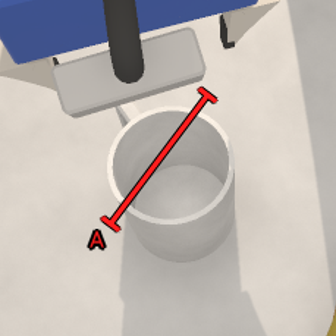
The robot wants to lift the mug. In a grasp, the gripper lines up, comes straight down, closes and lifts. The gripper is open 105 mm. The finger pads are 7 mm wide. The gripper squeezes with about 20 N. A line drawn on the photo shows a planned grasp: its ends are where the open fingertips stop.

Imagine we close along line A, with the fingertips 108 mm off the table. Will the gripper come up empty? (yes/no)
yes
